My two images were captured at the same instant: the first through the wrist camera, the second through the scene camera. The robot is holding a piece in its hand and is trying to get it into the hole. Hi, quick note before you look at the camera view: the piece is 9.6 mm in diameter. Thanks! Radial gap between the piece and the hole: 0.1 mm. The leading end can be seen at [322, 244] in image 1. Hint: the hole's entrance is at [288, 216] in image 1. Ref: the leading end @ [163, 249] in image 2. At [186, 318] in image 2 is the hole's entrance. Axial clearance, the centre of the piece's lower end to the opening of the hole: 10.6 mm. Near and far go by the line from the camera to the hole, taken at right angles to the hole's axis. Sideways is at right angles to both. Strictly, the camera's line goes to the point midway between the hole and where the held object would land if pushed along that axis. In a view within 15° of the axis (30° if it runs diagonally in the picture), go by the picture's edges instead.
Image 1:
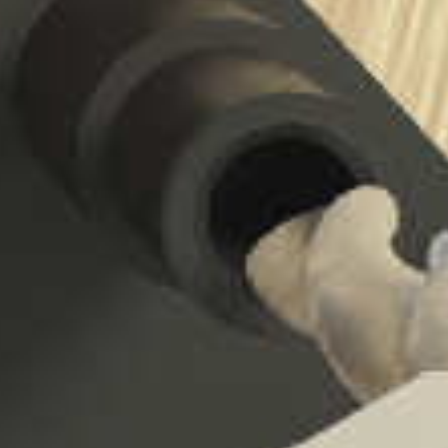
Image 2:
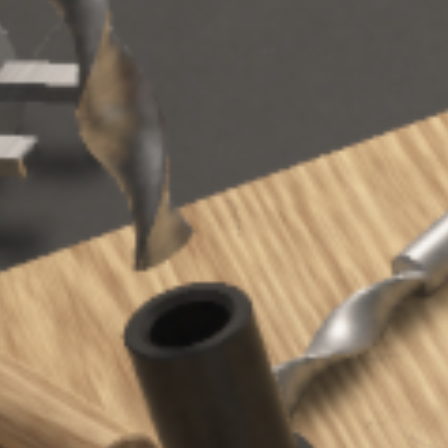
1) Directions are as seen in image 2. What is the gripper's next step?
It's lined up and straight, so guide it straight in.
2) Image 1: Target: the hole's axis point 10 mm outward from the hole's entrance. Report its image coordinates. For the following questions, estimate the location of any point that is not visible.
[319, 243]
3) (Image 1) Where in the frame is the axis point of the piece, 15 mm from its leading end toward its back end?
[374, 289]
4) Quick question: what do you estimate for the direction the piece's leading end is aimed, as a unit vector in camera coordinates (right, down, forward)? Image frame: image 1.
[-0.40, -0.14, 0.91]
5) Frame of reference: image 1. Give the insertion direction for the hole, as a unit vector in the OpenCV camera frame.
[-0.40, -0.14, 0.91]
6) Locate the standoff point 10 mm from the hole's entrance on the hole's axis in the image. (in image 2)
[164, 253]
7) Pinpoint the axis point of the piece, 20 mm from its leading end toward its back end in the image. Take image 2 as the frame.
[117, 112]
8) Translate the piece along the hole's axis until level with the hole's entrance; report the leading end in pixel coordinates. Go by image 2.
[186, 318]
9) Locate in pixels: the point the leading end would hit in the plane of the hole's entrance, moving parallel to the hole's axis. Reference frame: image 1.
[289, 215]
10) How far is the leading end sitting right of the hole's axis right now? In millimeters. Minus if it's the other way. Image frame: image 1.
0
